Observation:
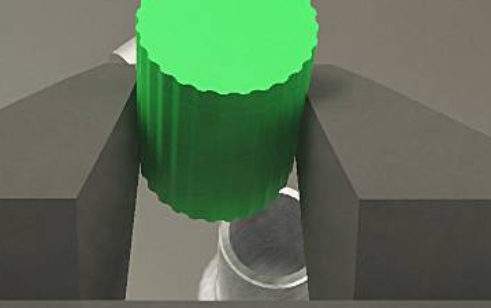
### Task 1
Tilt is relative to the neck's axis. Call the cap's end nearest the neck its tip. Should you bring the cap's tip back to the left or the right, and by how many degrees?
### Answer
The right, 2°
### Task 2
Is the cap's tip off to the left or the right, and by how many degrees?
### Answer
The left, 2°
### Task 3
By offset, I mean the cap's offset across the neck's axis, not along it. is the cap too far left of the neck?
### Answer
yes
